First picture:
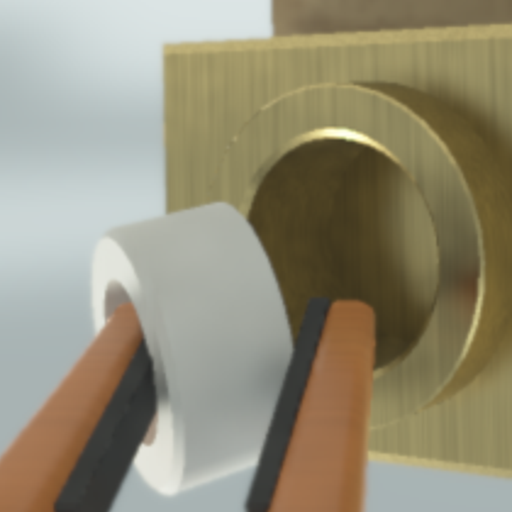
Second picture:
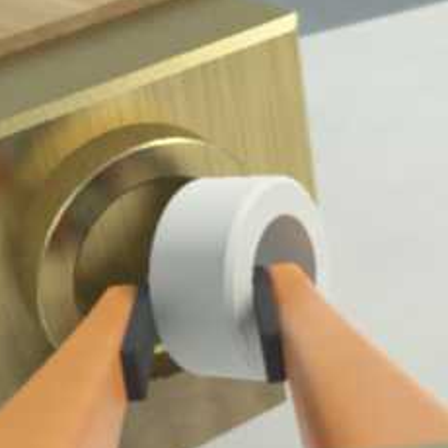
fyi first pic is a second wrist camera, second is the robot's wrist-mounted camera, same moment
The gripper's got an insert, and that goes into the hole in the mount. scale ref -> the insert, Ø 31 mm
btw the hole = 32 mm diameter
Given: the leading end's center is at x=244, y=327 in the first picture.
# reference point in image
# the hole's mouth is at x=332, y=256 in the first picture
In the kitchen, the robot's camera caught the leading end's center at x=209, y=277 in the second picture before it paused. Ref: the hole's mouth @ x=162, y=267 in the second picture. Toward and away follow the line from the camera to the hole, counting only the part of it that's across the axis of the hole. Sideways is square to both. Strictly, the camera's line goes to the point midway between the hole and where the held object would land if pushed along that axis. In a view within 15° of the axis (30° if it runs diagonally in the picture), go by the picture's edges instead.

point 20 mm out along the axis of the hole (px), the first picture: x=233, y=279
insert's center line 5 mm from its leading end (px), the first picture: x=204, y=339
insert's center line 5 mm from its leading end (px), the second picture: x=235, y=277
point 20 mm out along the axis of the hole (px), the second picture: x=220, y=315
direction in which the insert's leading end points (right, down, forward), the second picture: [-0.83, -0.04, 0.56]
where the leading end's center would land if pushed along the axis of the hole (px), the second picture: x=157, y=236
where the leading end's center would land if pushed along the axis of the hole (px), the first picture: x=331, y=302
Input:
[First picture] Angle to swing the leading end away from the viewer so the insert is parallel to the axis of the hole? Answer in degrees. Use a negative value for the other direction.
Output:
31
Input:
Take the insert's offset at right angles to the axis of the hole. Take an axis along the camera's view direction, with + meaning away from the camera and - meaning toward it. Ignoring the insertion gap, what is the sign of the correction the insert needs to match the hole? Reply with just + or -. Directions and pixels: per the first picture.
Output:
-
